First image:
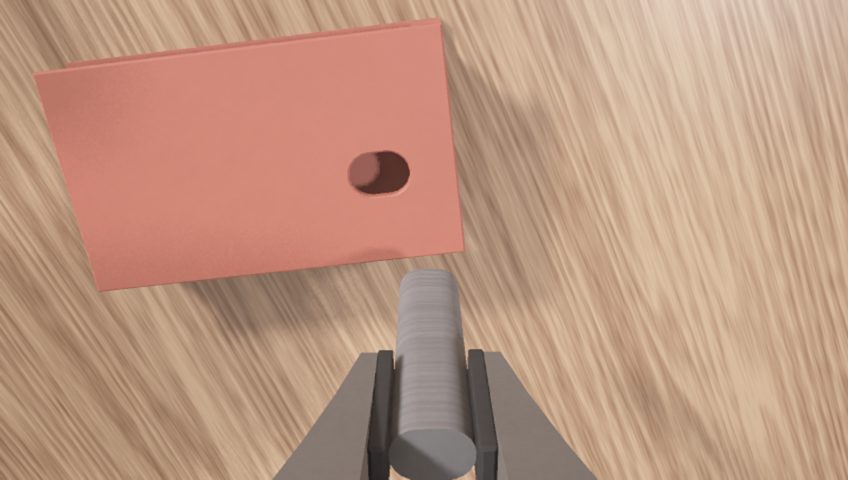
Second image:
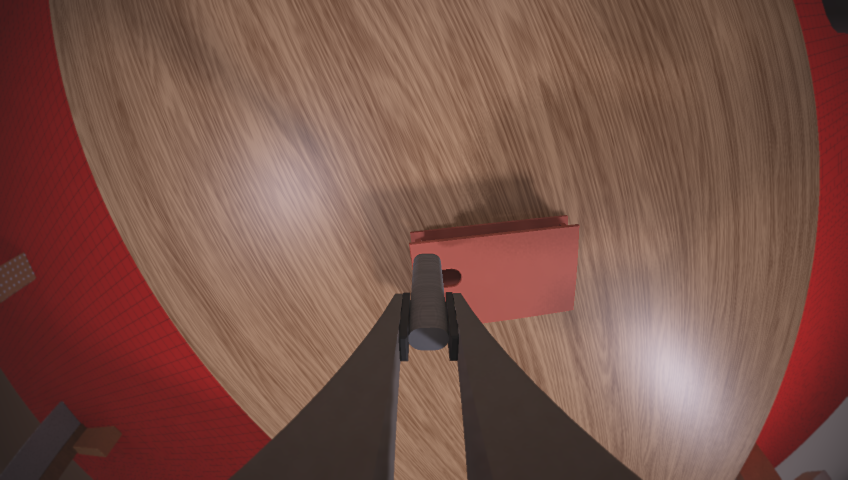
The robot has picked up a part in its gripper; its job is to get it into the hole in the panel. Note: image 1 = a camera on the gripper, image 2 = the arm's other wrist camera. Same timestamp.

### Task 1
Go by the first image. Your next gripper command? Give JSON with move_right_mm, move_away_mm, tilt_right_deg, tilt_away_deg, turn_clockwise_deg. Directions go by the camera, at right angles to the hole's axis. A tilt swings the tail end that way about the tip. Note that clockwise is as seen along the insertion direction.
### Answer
{"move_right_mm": -11.4, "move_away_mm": -16.0, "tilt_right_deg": 0, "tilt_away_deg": 0, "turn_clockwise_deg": -6}
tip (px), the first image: (429, 287)
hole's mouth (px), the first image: (379, 174)
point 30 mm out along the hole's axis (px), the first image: (369, 223)
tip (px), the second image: (427, 262)
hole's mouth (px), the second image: (448, 278)
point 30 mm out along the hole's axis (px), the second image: (452, 312)
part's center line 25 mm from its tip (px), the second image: (427, 293)
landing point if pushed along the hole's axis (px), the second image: (426, 245)
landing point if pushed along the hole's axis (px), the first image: (428, 250)
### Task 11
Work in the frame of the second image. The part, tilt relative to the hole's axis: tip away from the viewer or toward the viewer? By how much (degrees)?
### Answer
0°
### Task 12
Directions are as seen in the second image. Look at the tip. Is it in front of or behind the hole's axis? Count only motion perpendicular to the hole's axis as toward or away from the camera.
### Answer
in front
